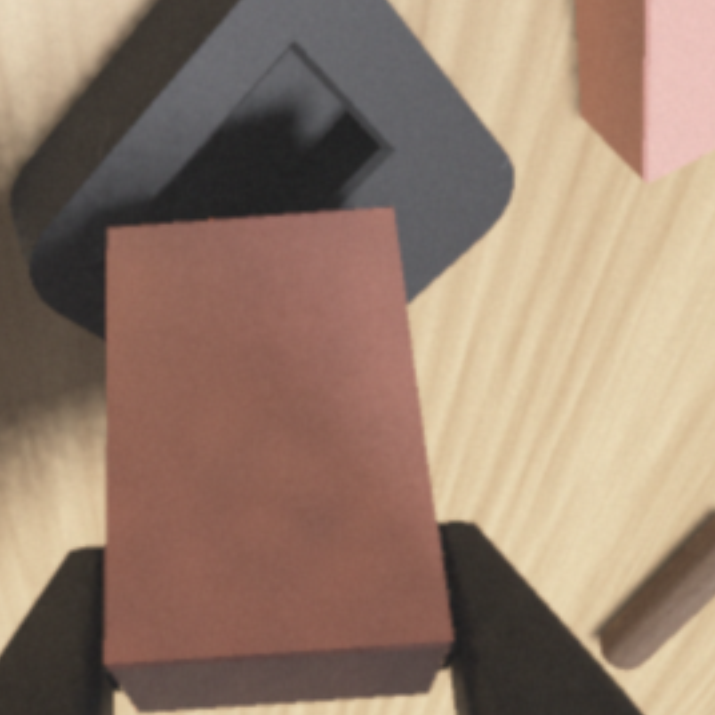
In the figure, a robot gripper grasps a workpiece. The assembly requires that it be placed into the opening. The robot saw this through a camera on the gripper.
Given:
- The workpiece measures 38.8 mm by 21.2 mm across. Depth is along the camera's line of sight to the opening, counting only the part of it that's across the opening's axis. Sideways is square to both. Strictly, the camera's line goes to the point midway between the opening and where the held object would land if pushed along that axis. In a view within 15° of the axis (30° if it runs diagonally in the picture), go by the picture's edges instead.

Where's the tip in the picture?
(254, 267)
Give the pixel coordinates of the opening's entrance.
(241, 210)
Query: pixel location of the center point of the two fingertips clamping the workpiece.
(272, 543)
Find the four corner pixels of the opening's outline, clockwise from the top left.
(293, 53), (385, 151), (200, 335), (98, 269)
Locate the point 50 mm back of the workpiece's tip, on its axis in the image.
(274, 585)
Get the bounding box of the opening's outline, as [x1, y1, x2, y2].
[98, 53, 385, 335]
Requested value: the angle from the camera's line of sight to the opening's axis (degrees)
37°
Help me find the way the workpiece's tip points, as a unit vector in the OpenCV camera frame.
[-0.06, -0.92, 0.39]
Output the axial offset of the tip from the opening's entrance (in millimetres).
7.5 mm
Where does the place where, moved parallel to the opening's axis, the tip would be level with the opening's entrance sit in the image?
(238, 237)
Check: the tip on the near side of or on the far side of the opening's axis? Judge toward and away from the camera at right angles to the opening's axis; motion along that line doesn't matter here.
Far side
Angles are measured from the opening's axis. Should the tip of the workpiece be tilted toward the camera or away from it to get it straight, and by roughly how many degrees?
Away from the camera, 7°
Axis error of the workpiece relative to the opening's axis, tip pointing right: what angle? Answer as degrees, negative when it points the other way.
19
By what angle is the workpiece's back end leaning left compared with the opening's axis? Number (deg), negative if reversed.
19
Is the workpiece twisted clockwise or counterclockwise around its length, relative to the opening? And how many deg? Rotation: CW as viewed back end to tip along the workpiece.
Clockwise, 37°
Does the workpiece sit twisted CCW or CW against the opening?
It sits twisted 37° CW.
